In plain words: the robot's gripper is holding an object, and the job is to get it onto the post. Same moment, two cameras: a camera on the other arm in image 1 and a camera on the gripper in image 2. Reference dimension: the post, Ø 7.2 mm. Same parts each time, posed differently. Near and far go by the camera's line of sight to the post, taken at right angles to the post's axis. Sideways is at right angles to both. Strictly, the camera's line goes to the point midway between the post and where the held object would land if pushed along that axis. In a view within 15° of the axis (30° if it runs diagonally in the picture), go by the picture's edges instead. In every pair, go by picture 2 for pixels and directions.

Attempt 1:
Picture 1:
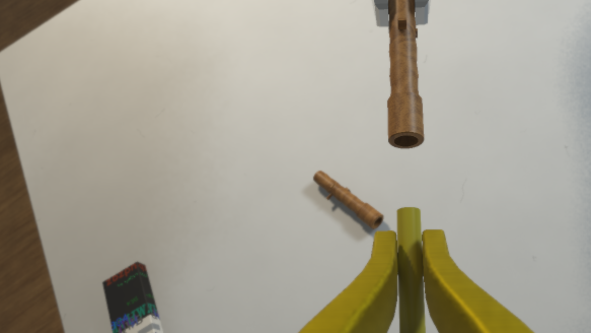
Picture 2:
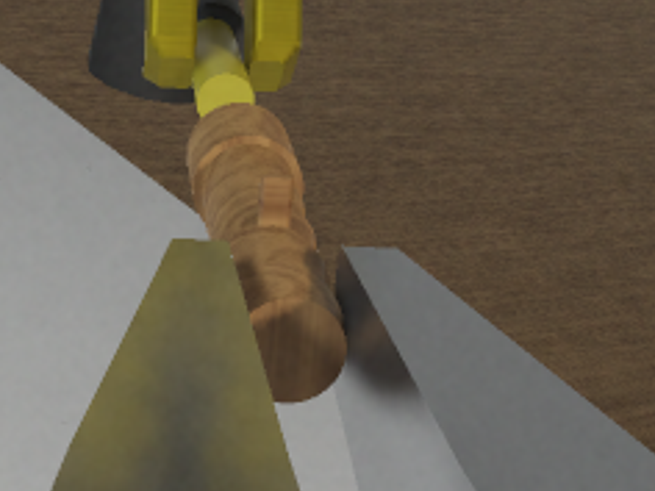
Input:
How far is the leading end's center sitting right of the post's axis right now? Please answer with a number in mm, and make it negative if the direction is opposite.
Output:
0.0
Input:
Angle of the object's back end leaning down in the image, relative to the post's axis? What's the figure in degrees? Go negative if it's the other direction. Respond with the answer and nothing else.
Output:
0

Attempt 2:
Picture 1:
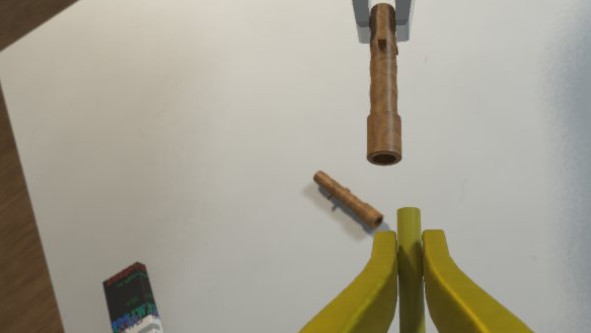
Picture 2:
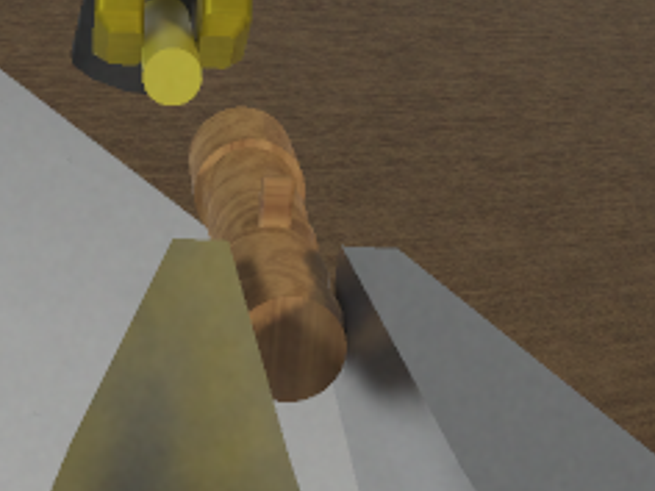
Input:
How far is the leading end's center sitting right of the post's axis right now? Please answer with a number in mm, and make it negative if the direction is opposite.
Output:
7.1
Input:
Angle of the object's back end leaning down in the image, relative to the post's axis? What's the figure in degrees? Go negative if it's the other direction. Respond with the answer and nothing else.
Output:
-1

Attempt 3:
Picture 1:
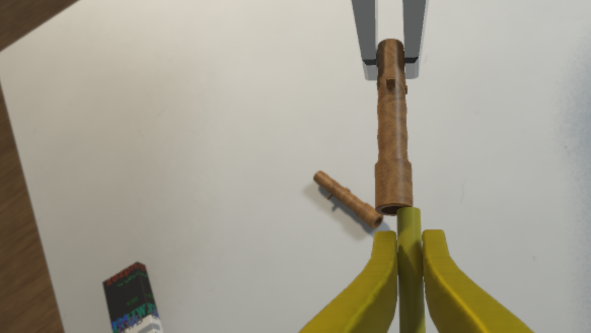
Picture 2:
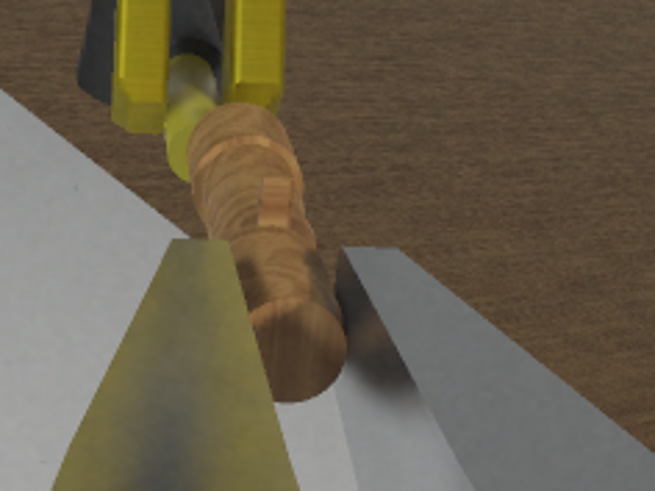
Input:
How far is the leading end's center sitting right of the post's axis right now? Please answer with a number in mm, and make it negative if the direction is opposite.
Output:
4.2
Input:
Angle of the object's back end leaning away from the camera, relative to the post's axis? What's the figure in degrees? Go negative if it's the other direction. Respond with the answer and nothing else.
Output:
0

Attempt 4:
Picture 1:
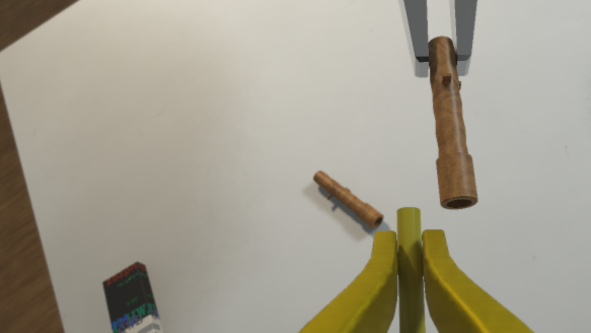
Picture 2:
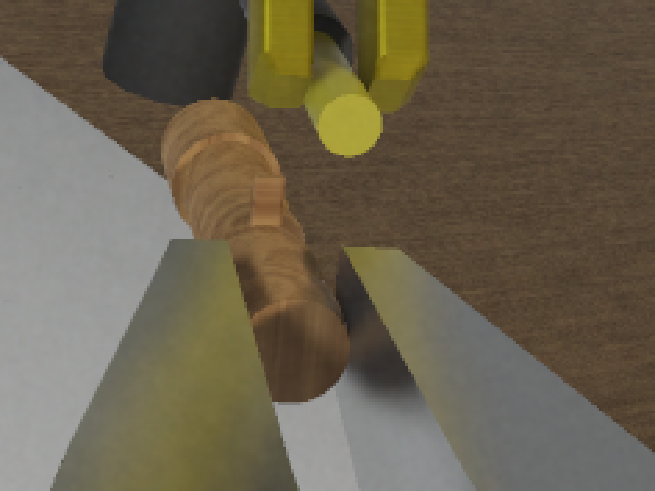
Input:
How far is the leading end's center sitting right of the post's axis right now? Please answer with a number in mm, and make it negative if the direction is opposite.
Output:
-15.1
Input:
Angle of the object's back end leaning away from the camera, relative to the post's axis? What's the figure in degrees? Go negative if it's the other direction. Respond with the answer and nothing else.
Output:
1

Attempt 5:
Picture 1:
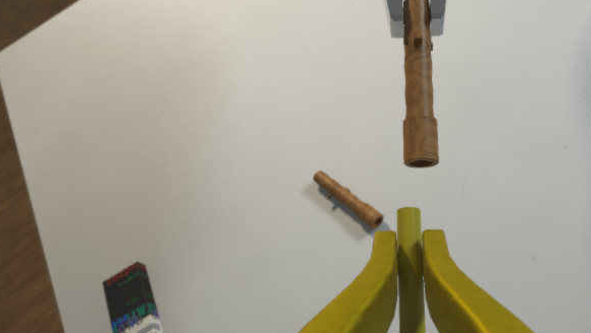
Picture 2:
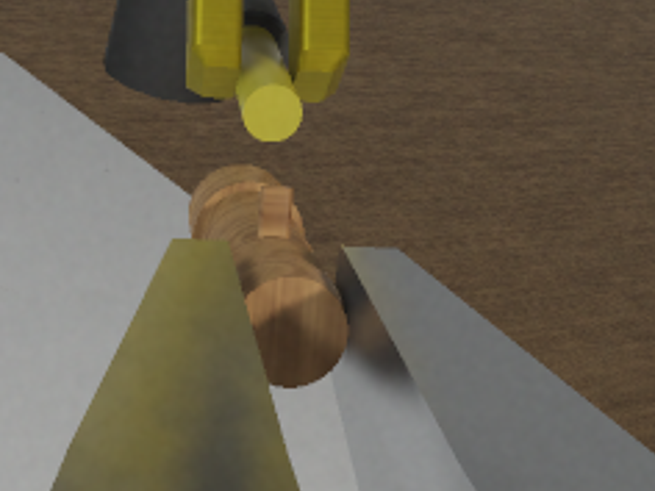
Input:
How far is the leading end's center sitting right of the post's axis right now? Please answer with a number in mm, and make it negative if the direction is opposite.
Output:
-6.8
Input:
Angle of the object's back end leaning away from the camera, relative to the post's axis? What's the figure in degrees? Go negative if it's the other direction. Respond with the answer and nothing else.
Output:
-8
